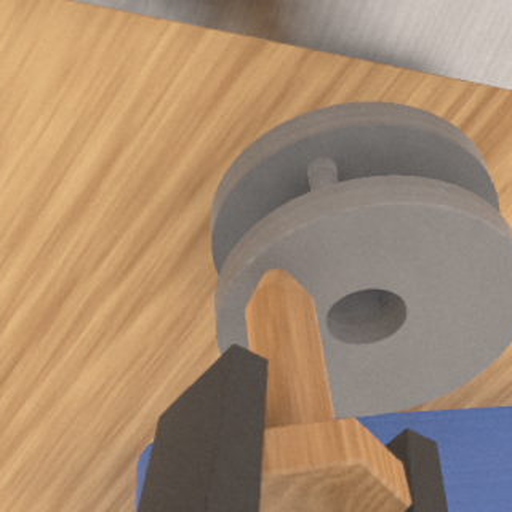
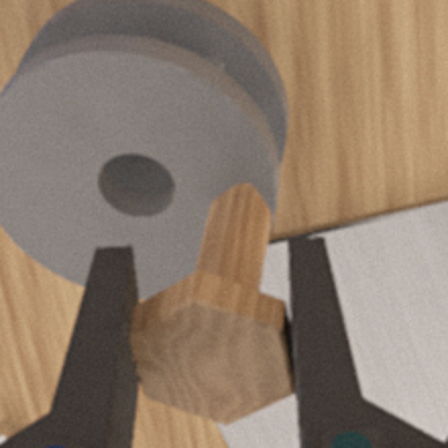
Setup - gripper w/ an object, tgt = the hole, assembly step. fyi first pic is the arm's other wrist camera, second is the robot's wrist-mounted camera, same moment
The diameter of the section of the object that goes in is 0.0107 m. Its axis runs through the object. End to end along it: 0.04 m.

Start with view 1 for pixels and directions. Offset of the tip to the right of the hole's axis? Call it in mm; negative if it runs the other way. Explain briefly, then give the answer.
Tip at (275, 278), hole at (366, 317)
Gap along the axis ≈ 0.2 mm
Pushed straight in, it lands at (275, 277)
Its miss has a component of 83.1 px to the left
Scale that way ≈ 6.09 px/mm
Offset = 83.1 / 6.09 = 13.6 mm
Answer: -13.6

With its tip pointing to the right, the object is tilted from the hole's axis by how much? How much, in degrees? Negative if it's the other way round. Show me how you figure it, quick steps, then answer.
Tip at (275, 278)
30 mm back along its center line: (299, 448)
If it were straight, that would be at (296, 450)
The difference has a component of 3.8 px to the right
At about 7.51 px/mm, that's 3.8 / 7.51 = 0.5 mm
Its back end leans asin(0.5 / 30) = 1° that way, so its tip points to the left
Answer: -1

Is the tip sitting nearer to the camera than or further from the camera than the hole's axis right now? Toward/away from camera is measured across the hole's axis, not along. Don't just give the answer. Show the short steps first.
View 1: tip at (275, 278), hole at (366, 317)
View 2: tip at (244, 192), hole at (136, 186)
Let g be the gap along the axis, d the offset away from view 1's camera, and s the offset to the right in view 1
s ≈ -13.6 mm
In view 1 it looks -8.8 mm out along the axis: 0.78 g + 0.62 d + 0.03 s = -8.8
In view 2 it looks 18.2 mm across the axis (right is positive): -0.9 d - 0.43 s = 18.2
Solving: g = 0.2 mm, d = -13.7 mm
Answer: Nearer

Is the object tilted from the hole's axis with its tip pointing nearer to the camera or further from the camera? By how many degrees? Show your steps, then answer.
If it were straight, the object would be seen about 48° from end-on
It's seen about 48° from end-on
Its back end leans 48 - 48 = 0°
Answer: 0 degrees
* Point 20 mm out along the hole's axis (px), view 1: (389, 423)
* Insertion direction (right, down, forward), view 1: [-0.13, -0.55, 0.82]
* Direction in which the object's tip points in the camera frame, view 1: [-0.15, -0.54, 0.83]
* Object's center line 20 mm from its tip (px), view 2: (229, 270)
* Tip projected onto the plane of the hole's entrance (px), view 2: (244, 192)

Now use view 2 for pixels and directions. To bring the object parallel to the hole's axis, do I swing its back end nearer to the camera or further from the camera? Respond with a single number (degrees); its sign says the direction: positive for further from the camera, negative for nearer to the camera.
-1
